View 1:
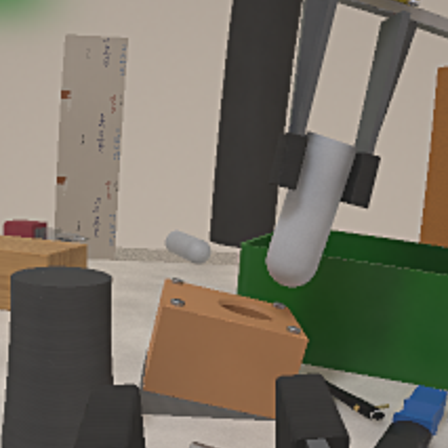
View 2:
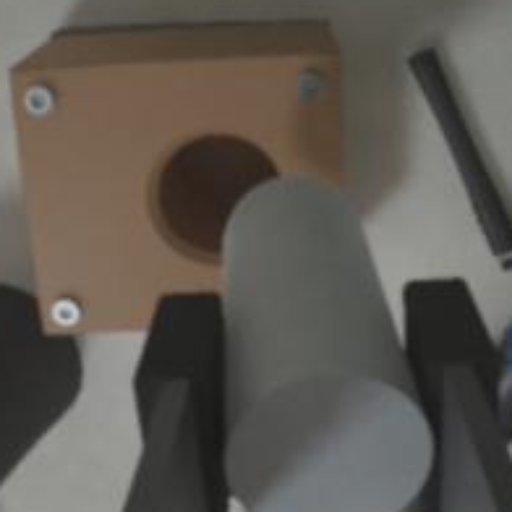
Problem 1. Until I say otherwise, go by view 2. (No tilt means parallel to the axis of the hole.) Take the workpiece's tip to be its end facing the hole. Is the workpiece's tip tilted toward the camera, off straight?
Yes.
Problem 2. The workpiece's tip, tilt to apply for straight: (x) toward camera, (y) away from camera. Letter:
y
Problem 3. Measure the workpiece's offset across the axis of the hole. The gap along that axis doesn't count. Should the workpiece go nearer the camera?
No
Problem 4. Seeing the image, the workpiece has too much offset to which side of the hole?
The right
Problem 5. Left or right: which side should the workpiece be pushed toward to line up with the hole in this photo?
left
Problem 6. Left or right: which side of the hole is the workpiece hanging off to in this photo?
right
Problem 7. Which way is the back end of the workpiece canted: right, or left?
It's canted right.
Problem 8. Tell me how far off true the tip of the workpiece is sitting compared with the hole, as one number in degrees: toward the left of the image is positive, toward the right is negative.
2.5°
